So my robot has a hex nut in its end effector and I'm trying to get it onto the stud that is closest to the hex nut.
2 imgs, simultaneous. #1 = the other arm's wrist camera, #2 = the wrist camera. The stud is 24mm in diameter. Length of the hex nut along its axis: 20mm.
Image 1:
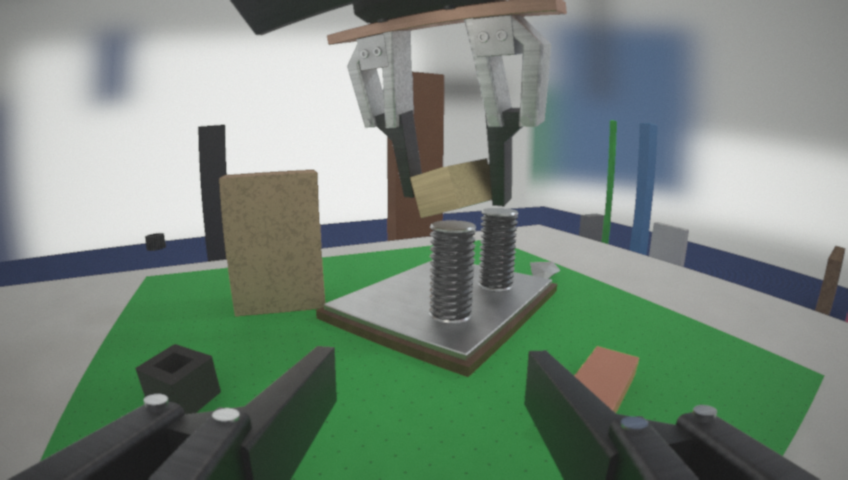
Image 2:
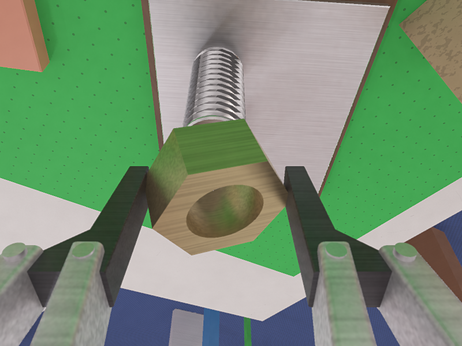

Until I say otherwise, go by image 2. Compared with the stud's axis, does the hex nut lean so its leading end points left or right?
left
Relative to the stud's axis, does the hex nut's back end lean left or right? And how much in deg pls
right, 17°
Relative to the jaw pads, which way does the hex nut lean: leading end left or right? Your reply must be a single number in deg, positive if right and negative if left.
-17
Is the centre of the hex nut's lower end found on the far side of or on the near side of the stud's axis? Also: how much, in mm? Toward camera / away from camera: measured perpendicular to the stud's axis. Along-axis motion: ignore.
far side, 3.7 mm
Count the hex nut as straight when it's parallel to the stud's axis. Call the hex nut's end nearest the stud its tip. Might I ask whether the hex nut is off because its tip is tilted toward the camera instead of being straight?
No
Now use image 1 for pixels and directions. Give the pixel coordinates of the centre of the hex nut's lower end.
(459, 207)
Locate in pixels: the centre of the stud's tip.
(453, 224)
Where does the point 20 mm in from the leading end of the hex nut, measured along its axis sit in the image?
(449, 169)
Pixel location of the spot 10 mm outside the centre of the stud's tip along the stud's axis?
(453, 205)
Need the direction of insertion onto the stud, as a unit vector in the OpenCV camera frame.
[-0.01, 0.97, 0.25]
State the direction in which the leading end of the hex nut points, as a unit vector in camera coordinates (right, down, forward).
[0.25, 0.96, 0.09]
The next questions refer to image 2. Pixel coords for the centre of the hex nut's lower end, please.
(208, 167)
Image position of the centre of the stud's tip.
(213, 143)
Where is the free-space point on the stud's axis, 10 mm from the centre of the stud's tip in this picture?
(212, 163)
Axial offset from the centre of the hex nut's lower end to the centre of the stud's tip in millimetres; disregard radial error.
8.4 mm
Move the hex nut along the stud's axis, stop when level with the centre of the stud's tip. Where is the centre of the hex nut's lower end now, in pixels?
(209, 151)
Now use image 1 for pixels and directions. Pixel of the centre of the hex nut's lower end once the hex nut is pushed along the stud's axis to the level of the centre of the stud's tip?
(459, 223)
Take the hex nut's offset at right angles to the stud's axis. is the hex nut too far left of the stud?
no
